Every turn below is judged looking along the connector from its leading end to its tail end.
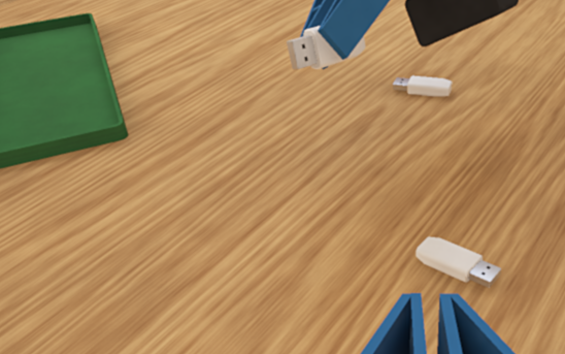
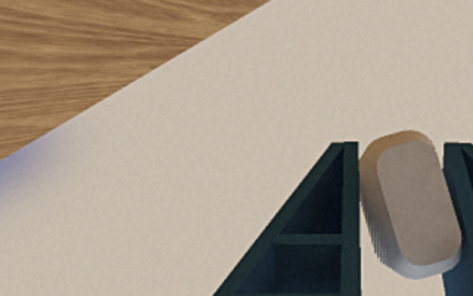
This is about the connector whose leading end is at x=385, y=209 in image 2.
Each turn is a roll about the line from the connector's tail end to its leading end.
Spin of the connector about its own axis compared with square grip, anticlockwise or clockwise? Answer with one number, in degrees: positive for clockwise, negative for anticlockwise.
17

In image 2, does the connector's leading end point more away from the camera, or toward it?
away

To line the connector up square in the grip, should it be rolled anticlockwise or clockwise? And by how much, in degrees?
anticlockwise, 17°
